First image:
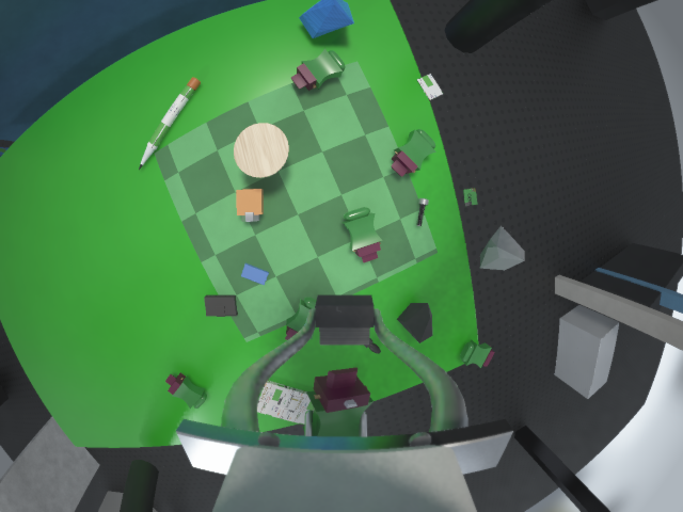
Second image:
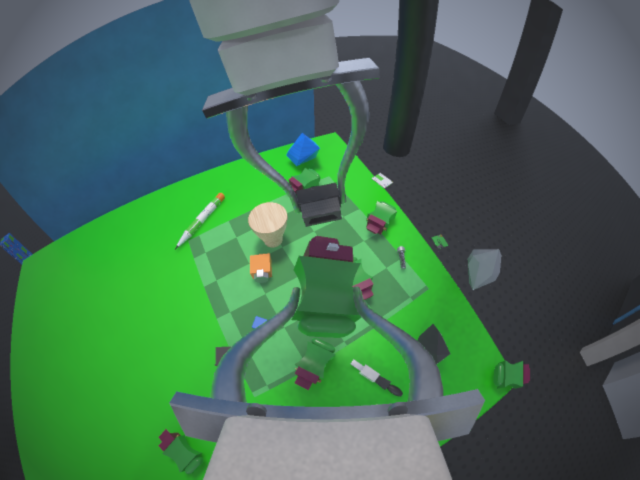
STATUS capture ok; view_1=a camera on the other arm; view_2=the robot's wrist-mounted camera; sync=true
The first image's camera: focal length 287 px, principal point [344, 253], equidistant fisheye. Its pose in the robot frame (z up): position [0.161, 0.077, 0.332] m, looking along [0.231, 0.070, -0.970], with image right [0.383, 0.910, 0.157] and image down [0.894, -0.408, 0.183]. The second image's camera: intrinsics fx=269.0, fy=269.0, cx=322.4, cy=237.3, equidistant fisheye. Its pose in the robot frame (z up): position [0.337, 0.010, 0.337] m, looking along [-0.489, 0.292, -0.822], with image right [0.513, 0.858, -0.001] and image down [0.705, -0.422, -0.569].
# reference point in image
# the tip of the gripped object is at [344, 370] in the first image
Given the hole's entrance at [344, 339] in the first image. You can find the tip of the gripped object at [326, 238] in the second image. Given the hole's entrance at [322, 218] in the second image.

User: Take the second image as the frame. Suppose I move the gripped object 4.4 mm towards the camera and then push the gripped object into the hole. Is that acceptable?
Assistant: Not yet. That move goes the wrong way. Swing the gripped object's rear end 8° right and 4° away from the camera, pivoting on its leading end. Turn it 24° counterclockwise, as seen from its rear end. Move the gripped object 4.4 mm away from the camera. Then push it straight in.
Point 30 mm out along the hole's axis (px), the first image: [344, 381]
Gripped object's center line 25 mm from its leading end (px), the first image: [338, 403]
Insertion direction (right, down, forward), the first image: [0.00, -0.97, -0.25]
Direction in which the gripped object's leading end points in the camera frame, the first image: [0.14, -0.97, -0.18]
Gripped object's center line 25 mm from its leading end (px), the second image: [326, 274]
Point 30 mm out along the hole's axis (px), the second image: [329, 258]
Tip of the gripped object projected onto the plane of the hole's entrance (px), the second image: [321, 215]
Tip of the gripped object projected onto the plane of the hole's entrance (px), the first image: [344, 344]
